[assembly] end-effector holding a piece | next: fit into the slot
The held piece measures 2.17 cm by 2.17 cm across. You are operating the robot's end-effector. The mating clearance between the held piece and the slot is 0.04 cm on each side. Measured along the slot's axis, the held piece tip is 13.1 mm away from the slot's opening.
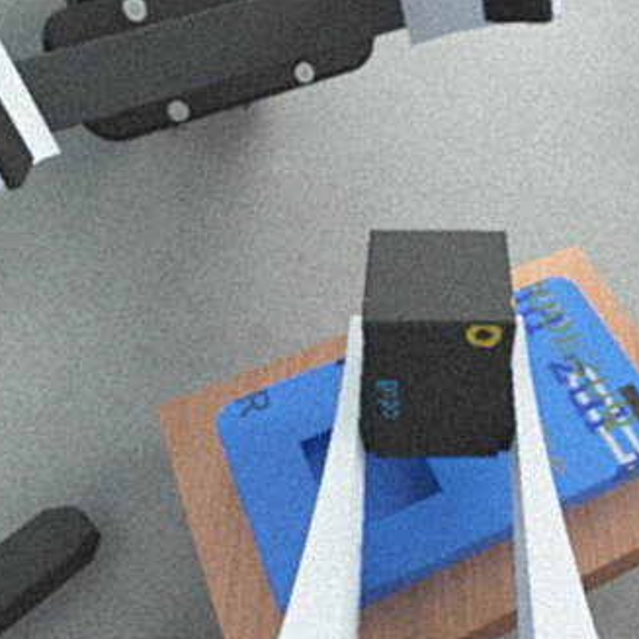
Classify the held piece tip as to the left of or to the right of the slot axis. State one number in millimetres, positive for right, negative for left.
14
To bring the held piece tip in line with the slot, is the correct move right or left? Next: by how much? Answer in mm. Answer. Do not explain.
Left, 14 mm
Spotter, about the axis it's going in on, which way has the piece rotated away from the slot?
Clockwise
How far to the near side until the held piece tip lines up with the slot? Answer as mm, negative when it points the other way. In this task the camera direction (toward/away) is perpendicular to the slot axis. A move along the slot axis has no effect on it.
4
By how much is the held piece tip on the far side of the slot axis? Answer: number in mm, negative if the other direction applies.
4
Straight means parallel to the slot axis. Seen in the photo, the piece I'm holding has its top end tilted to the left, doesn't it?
No
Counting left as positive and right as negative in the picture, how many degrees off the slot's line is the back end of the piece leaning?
-2°
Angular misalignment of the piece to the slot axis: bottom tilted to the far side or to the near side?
Near side
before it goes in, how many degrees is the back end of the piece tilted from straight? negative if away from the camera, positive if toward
-12°
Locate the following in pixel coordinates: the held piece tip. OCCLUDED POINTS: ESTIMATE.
(436, 411)
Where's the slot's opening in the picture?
(369, 466)
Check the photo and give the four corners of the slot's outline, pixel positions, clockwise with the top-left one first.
(298, 441), (398, 400), (443, 491), (337, 538)
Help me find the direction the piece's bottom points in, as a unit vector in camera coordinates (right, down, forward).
[-0.02, 0.63, 0.78]
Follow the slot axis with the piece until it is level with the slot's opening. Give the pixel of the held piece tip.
(436, 439)
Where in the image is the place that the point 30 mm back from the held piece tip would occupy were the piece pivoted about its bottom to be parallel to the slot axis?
(435, 321)
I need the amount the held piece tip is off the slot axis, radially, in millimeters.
15 mm
